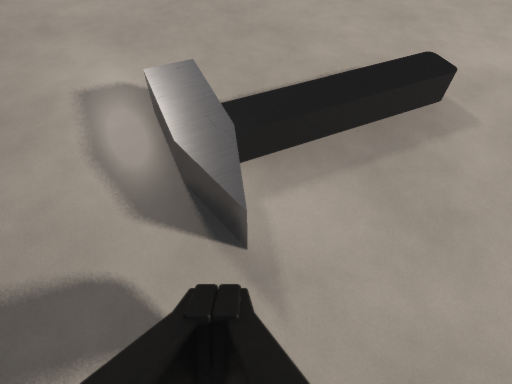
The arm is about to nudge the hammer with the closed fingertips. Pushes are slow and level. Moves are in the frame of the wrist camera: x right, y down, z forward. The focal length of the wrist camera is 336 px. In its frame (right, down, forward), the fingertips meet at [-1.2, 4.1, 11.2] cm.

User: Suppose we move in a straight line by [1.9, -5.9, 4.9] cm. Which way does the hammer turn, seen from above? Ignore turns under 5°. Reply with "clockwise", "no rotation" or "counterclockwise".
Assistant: counterclockwise

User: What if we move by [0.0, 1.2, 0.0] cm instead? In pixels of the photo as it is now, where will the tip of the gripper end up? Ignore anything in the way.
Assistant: [218, 351]

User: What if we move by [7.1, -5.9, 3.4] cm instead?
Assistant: [390, 150]

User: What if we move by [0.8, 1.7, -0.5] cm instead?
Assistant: [240, 377]

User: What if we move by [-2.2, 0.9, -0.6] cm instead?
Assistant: [146, 352]
